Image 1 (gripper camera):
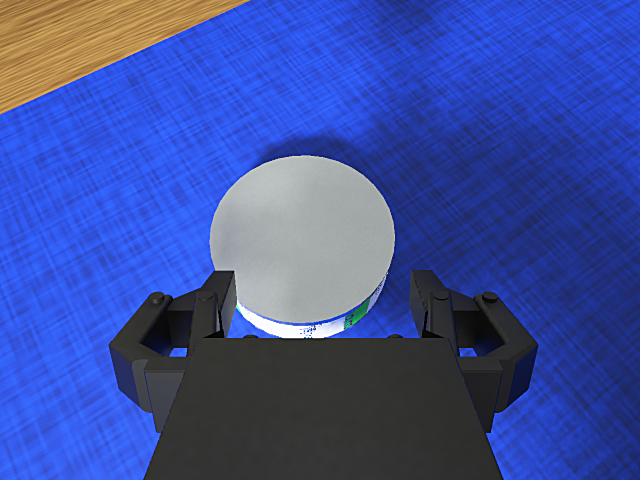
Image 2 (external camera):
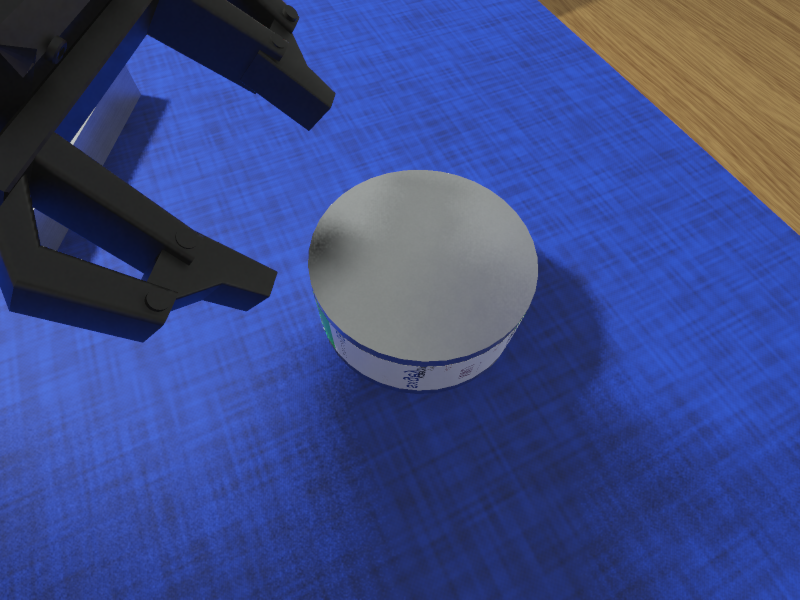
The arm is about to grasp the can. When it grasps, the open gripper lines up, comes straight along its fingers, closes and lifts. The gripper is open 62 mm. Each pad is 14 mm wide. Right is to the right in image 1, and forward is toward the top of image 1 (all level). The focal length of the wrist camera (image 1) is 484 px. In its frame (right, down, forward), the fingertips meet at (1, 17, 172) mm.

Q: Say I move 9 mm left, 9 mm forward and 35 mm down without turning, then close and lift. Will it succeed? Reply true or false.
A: false
